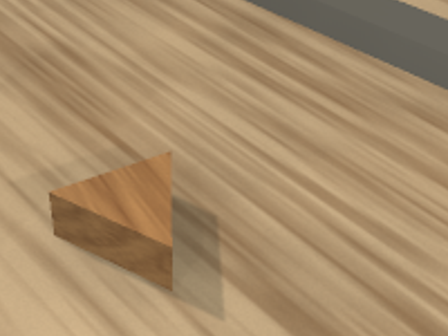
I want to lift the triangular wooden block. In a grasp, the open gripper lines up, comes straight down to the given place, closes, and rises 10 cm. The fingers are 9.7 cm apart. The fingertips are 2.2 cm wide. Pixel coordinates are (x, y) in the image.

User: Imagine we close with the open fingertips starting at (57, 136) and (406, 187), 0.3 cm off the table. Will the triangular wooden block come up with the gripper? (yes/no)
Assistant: no
